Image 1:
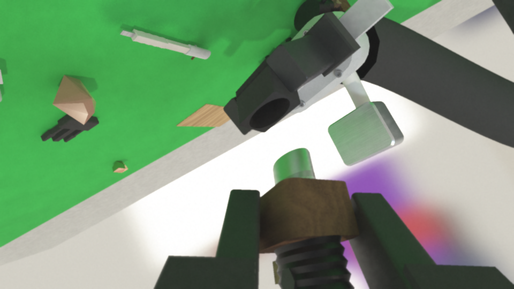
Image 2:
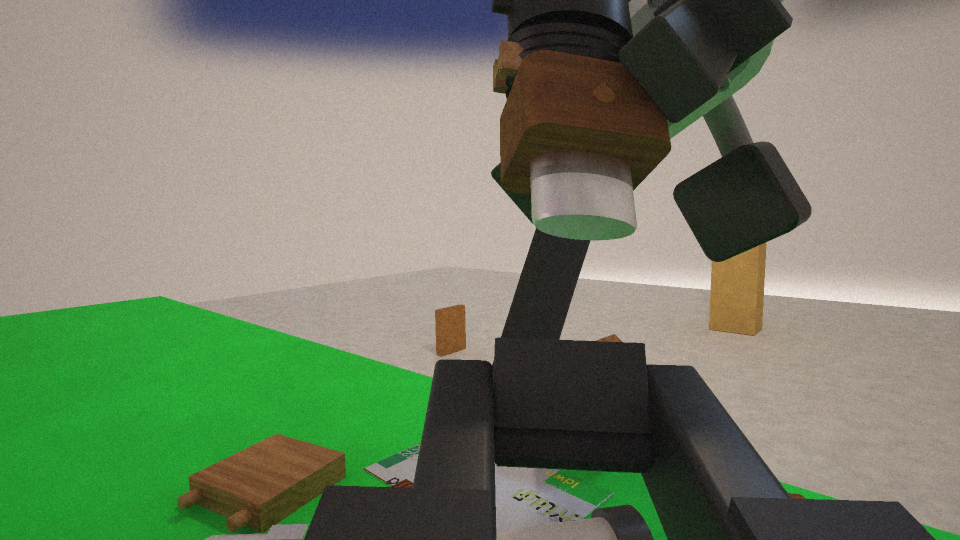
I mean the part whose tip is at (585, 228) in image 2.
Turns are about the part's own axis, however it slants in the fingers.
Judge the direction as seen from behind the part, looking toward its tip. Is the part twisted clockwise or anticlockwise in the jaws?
Clockwise

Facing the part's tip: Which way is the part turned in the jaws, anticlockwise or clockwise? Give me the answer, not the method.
Anticlockwise

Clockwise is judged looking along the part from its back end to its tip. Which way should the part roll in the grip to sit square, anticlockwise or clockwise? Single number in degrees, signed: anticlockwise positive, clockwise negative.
24

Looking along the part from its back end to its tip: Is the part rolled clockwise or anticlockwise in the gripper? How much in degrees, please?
Clockwise, 24 degrees
